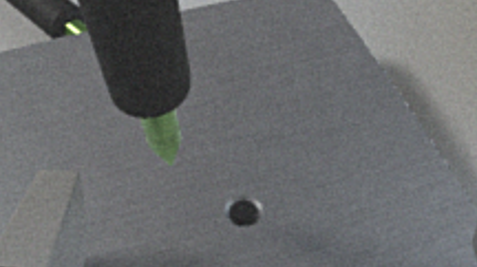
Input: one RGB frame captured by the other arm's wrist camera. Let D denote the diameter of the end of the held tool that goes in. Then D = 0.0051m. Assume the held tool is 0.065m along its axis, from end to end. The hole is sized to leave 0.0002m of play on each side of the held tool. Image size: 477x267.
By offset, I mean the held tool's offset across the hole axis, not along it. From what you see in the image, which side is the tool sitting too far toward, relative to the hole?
The left
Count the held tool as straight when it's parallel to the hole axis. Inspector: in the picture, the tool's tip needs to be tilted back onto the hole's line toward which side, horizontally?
Left
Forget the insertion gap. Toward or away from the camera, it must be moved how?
Away from the camera
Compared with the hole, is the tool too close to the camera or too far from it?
Too close
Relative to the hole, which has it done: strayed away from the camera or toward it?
toward
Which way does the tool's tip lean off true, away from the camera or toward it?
Away
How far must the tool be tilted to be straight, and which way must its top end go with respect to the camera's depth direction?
10 degrees, top end away from the camera
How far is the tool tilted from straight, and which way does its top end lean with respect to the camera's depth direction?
10 degrees, top end toward the camera
